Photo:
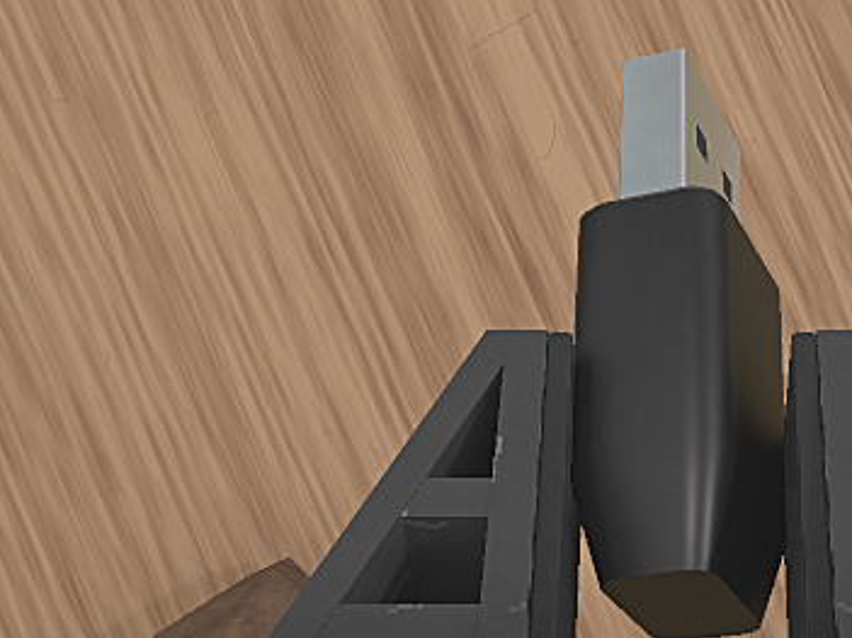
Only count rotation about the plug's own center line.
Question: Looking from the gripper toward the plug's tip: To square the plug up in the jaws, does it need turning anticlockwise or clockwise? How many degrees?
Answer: clockwise, 19 degrees

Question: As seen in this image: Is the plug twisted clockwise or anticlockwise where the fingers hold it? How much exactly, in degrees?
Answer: anticlockwise, 19 degrees

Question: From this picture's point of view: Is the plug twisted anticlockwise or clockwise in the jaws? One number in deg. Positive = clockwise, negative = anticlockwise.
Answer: -19

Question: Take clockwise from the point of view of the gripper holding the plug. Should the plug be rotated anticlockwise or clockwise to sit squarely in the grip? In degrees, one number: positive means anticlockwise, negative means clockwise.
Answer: -19
